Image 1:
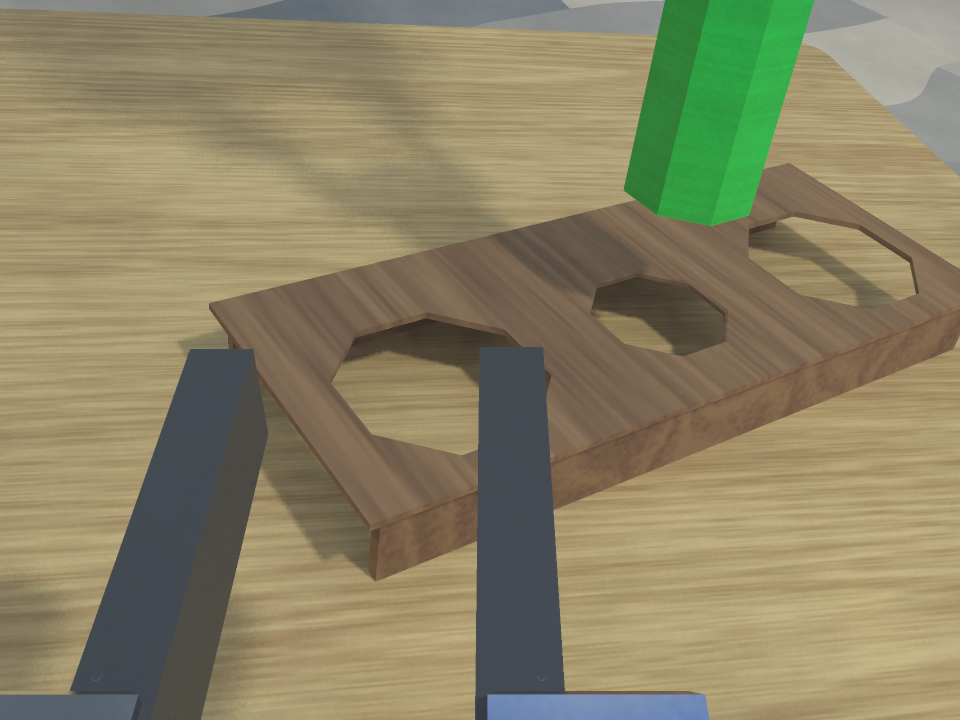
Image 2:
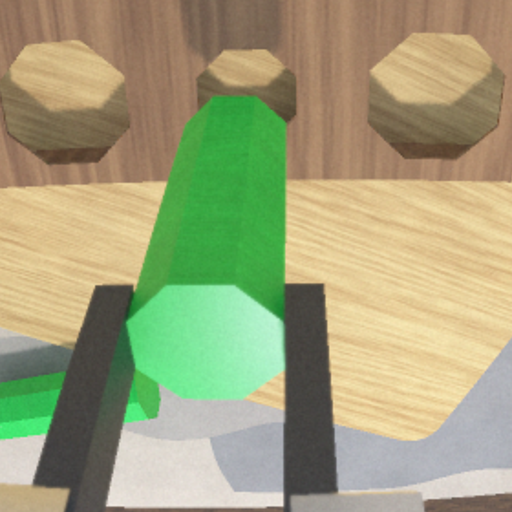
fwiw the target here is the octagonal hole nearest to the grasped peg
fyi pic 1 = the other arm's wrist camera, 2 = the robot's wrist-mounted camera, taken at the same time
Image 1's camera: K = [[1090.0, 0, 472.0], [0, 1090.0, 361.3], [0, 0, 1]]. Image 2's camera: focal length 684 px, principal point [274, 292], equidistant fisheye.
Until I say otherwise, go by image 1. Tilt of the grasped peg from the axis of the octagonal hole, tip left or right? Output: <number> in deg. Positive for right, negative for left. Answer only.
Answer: 0

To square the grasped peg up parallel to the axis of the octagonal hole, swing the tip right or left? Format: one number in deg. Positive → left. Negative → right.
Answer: 0

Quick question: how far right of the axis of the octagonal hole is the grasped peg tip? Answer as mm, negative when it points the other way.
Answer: -0.8

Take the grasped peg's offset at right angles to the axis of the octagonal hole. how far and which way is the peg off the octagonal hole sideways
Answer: 0.8 mm left

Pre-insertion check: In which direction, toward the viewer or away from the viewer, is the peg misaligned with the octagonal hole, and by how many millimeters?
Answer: Toward the viewer, 0.9 mm

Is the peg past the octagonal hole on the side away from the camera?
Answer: No

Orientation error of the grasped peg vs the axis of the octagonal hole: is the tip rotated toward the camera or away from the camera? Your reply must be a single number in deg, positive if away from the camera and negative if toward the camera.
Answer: 0
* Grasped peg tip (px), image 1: [687, 190]
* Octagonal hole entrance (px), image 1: [659, 310]
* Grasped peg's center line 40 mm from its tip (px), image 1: [732, 16]
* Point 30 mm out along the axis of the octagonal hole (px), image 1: [687, 203]
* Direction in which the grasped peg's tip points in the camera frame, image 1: [-0.11, 0.78, 0.61]
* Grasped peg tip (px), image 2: [236, 141]
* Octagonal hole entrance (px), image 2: [246, 97]
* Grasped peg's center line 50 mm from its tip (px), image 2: [221, 241]
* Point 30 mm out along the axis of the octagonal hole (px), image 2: [241, 136]
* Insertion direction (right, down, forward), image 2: [0.01, -0.62, 0.78]
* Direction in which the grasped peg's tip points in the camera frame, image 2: [0.02, -0.62, 0.78]
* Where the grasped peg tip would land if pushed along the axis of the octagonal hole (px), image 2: [242, 97]
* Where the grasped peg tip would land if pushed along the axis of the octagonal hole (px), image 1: [655, 312]
